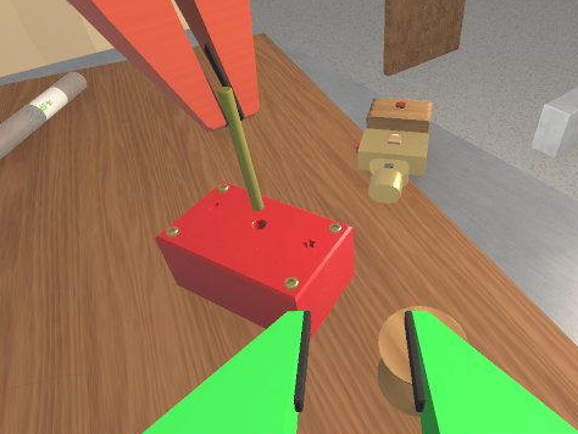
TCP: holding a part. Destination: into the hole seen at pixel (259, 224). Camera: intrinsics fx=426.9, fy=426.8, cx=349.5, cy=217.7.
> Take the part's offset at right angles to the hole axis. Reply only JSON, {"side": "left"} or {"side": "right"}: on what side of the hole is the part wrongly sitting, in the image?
{"side": "right"}
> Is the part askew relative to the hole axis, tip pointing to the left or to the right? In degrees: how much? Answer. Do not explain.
right, 2°
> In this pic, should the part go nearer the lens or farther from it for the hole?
Farther
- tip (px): [258, 207]
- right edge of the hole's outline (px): [265, 222]
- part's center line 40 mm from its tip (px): [229, 107]
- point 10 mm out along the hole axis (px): [254, 207]
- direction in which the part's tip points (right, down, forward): [0.06, 0.72, 0.69]
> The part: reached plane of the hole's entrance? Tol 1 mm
no
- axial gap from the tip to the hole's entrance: 27 mm
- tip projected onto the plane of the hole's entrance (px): [270, 258]
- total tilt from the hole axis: 2°
